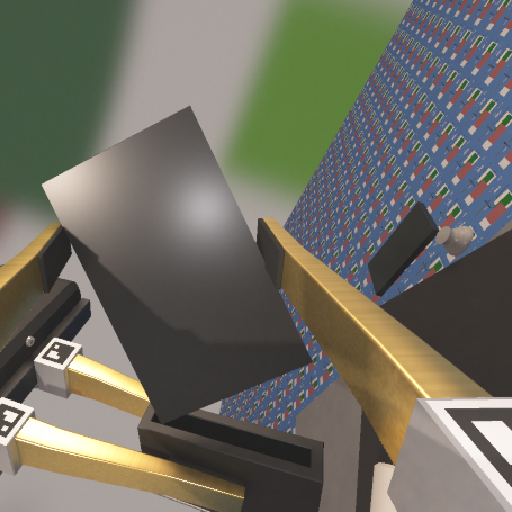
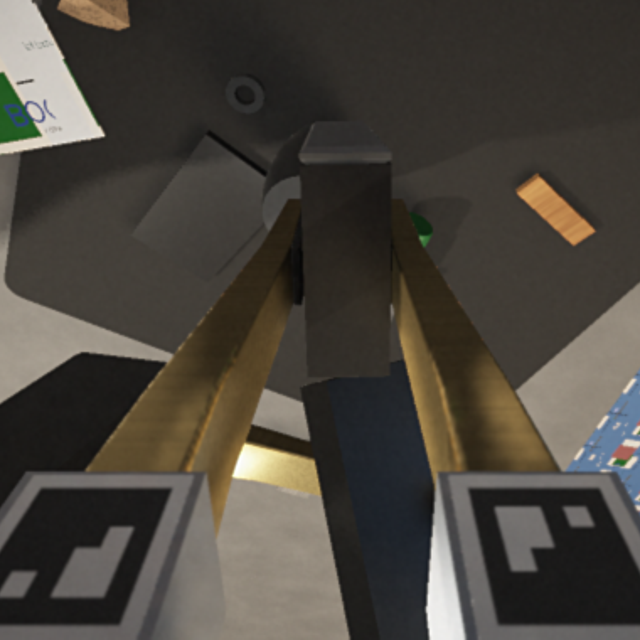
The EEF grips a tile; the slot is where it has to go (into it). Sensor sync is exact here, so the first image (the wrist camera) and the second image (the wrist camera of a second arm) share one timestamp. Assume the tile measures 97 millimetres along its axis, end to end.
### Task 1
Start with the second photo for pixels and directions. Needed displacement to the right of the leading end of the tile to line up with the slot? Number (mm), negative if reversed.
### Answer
-4.4

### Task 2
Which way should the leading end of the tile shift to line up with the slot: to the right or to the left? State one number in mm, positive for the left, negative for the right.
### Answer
4.4

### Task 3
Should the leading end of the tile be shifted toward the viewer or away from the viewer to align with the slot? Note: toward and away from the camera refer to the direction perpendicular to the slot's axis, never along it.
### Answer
toward

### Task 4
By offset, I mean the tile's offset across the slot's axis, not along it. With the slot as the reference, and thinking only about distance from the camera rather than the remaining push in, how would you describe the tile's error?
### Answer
Further from the camera than the target

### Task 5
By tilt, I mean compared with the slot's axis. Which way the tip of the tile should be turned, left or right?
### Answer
It should be turned to the right.

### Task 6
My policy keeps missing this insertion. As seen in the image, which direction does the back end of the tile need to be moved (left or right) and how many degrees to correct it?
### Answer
Left, 12 degrees

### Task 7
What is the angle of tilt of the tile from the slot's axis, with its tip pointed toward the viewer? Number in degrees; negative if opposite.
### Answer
-29

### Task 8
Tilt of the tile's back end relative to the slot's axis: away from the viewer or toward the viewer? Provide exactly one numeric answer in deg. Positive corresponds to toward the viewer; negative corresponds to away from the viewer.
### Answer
29

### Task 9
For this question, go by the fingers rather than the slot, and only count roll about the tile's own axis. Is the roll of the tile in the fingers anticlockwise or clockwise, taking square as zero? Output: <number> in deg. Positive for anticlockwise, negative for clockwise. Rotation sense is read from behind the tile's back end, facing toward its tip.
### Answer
-6

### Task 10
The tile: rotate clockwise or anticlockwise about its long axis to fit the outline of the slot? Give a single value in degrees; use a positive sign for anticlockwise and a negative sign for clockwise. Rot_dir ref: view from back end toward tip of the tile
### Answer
-21

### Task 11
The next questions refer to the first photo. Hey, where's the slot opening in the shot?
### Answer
(226,433)

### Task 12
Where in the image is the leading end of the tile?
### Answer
(234,390)

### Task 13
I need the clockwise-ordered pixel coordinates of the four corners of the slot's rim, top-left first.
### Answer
(158,406), (310,448), (310,466), (151,420)

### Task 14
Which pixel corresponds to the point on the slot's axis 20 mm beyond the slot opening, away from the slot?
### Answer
(226,395)

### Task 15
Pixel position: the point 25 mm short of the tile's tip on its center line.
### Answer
(204,329)

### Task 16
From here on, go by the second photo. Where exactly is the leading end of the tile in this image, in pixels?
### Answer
(362,370)

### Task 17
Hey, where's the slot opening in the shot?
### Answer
(344,307)

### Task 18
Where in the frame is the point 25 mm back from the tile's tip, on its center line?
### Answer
(385,471)

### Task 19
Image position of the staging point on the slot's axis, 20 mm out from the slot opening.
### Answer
(345,380)

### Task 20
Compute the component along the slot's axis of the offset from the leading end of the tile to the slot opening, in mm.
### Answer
18.5

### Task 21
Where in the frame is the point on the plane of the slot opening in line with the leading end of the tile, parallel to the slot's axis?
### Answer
(362,303)

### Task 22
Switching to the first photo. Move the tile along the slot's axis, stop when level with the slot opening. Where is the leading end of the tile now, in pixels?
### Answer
(234,425)

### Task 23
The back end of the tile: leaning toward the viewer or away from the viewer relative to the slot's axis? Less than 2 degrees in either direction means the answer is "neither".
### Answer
away

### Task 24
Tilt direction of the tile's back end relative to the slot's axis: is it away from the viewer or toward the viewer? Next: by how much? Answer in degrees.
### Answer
19 degrees away
